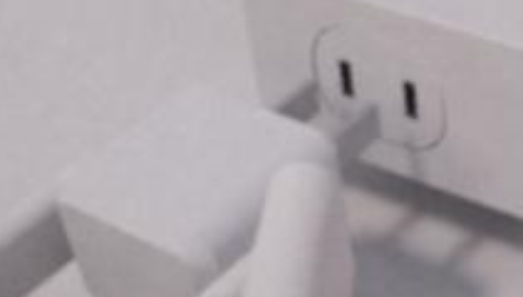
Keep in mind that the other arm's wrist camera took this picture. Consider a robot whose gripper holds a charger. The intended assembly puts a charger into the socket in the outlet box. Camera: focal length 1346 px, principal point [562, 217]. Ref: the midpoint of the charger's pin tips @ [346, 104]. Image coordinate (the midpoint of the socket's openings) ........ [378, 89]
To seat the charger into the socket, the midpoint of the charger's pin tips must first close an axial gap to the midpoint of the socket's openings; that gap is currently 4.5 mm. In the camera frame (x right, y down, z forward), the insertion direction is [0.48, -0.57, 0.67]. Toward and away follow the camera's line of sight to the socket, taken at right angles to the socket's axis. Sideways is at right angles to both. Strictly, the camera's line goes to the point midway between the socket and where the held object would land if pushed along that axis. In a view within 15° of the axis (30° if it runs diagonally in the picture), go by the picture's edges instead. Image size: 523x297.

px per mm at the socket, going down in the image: 6.2

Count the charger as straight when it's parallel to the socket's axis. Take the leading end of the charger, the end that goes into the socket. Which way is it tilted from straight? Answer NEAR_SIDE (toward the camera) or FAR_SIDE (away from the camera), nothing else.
NEAR_SIDE
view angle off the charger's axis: 54 degrees

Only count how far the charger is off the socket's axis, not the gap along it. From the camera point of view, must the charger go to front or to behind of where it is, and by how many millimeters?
To front, 3.2 mm

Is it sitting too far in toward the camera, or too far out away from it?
Too far out away from it
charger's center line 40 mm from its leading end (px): [173, 248]
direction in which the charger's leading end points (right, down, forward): [0.52, -0.57, 0.64]
